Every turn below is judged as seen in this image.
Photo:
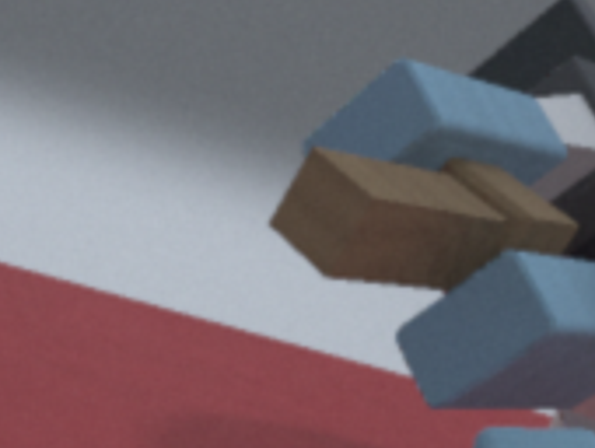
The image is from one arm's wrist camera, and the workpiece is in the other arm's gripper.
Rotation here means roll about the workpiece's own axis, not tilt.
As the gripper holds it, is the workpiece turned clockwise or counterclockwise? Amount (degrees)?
counterclockwise, 22 degrees
